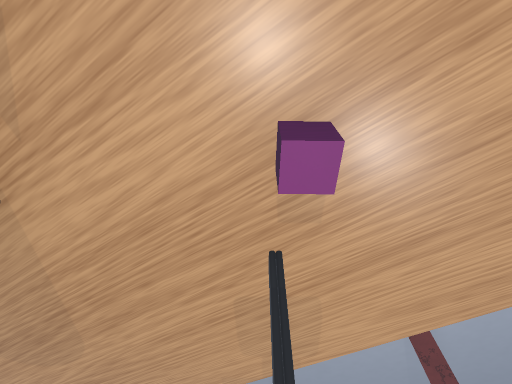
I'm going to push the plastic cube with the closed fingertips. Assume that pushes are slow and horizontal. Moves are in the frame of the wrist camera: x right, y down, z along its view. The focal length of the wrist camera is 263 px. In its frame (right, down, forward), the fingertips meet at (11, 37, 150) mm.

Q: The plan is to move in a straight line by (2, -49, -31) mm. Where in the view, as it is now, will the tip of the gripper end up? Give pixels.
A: (283, 166)

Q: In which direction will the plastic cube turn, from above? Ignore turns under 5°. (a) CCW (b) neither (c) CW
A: c

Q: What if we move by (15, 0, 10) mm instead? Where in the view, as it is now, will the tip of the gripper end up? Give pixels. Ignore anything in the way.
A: (298, 253)

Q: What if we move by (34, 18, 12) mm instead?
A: (328, 280)
